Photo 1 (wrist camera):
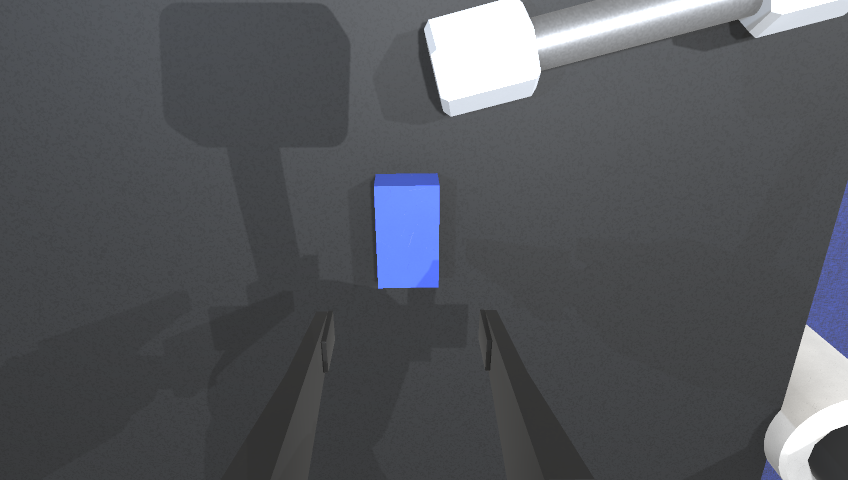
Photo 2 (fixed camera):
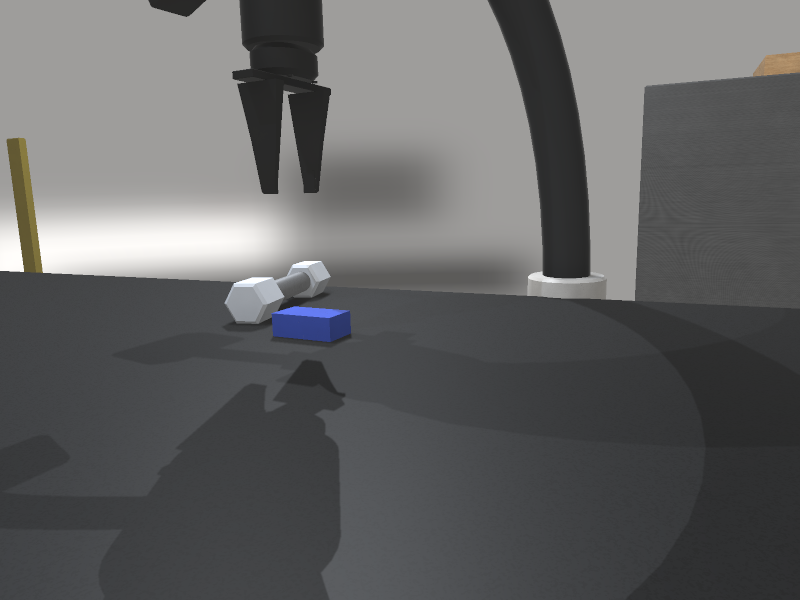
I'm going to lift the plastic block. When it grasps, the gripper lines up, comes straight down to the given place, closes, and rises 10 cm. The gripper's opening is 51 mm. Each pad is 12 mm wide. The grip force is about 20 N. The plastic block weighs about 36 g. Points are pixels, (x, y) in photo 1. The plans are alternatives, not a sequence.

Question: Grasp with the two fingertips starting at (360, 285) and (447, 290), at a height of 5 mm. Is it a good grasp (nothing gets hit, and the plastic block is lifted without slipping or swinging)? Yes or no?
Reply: No

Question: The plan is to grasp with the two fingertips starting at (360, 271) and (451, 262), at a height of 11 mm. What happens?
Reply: It's held firmly, and lifts cleanly.

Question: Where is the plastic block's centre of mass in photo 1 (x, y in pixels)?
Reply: (407, 231)

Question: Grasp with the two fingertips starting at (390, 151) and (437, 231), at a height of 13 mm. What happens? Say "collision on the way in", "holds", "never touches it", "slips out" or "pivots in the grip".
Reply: collision on the way in

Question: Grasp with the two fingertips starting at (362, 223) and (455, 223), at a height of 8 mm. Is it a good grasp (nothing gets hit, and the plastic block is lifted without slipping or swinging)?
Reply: Yes

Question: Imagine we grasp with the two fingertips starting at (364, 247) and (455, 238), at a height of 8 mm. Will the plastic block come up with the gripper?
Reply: Yes

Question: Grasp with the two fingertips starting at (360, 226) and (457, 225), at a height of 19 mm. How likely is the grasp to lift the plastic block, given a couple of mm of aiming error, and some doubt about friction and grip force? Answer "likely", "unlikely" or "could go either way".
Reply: could go either way

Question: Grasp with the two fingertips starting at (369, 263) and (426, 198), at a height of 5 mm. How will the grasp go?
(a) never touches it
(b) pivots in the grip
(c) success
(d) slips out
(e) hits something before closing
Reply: e

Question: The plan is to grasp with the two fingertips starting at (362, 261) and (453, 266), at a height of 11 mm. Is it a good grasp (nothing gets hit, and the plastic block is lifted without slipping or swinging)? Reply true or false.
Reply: true

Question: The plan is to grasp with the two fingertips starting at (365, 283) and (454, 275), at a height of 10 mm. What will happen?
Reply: It's held firmly, and lifts cleanly.

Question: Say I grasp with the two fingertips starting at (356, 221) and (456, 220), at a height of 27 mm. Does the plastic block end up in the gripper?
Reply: No.

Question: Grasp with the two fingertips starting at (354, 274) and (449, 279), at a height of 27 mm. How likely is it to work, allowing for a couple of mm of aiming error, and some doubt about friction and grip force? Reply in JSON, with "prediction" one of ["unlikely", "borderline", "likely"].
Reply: {"prediction": "unlikely"}
